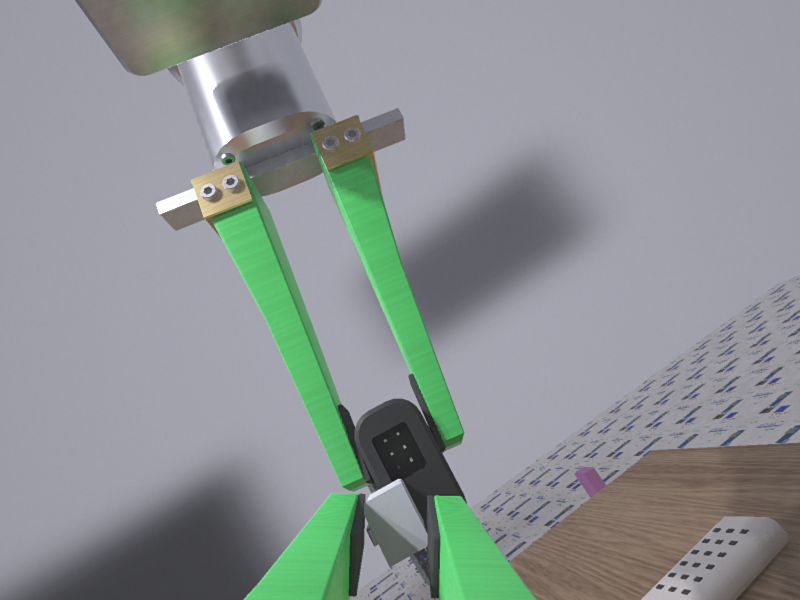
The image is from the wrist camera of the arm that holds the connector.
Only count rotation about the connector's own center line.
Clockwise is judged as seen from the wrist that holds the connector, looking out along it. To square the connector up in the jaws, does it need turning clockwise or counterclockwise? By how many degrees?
clockwise, 29°
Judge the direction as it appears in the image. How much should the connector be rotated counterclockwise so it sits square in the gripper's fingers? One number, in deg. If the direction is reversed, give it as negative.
-29
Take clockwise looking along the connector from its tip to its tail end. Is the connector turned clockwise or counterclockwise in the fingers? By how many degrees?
clockwise, 29°
